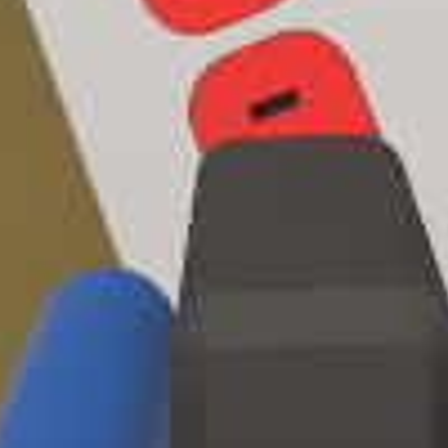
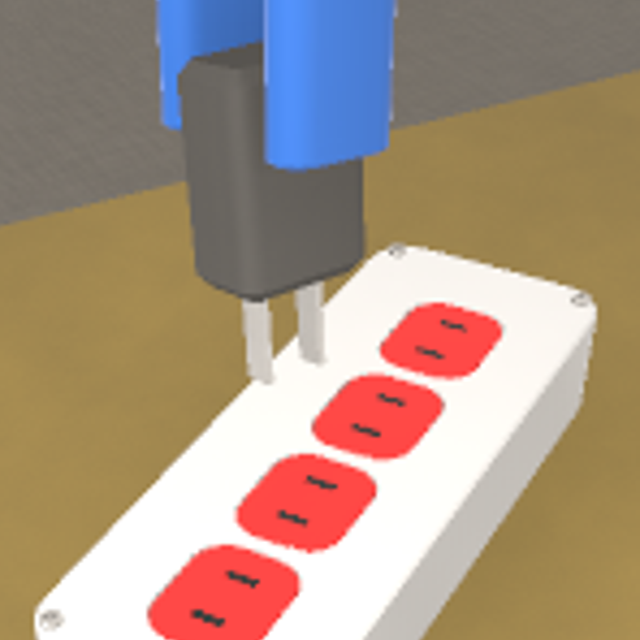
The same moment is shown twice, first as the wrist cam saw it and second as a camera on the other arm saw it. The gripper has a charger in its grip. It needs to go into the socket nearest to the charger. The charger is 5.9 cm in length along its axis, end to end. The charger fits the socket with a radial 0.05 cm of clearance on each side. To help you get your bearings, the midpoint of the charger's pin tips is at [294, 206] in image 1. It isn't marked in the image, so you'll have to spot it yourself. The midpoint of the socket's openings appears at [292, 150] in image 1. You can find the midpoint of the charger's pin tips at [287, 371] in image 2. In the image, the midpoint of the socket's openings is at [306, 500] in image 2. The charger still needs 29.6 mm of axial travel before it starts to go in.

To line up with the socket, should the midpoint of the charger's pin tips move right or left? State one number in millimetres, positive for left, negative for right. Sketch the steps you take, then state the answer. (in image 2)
Leading end at [287, 371], socket at [306, 500]
Gap along the axis ≈ 29.6 mm
Pushed straight in, it lands at [287, 488]
Its miss has a component of 19.0 px left
Scale that way ≈ 4.76 px/mm
Offset = 19.0 / 4.76 = 4.0 mm
Final answer: -4.0
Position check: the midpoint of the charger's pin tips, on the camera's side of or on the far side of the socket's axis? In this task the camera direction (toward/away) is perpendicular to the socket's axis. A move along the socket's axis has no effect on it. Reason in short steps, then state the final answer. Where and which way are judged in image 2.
Image 2: leading end at [287, 371], socket at [306, 500]
Image 1: leading end at [294, 206], socket at [292, 150]
Let g be the gap along the axis, d the offset away from image 2's camera, and s the offset to the right in image 2
s ≈ -4.0 mm
In image 2 it looks 25.1 mm out along the axis: 0.76 g + 0.64 d + 0.01 s = 25.1
In image 1 it looks 3.9 mm across the axis (right is positive): 1.0 d - 0.01 s = 3.9
Solving: g = 29.8 mm, d = 3.9 mm
Final answer: far side
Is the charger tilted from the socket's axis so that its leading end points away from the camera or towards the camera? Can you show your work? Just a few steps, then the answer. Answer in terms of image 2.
If it were straight, the charger would be seen about 55° from end-on
It's seen about 67° from end-on
Its rear end leans 67 - 55 = 12° away from the camera, so its leading end points towards the camera
Final answer: towards
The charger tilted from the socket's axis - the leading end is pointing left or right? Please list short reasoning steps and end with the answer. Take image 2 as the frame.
Leading end at [287, 371]
30 mm back along its center line: [277, 218]
If it were straight, that would be at [287, 232]
The difference has a component of 9.7 px left
At about 5.49 px/mm, that's 9.7 / 5.49 = 1.8 mm
Its rear end leans asin(1.8 / 30) = 3° that way, so its leading end points right
Final answer: right
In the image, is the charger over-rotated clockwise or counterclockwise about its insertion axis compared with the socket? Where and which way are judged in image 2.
clockwise
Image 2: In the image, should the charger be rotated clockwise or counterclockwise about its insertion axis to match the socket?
counterclockwise
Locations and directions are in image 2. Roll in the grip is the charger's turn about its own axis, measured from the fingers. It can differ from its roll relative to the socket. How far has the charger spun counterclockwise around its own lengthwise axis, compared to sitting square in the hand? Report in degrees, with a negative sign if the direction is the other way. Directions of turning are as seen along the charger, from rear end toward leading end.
0
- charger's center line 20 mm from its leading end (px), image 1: [300, 281]
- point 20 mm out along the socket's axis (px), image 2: [307, 423]
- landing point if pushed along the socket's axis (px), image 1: [332, 146]
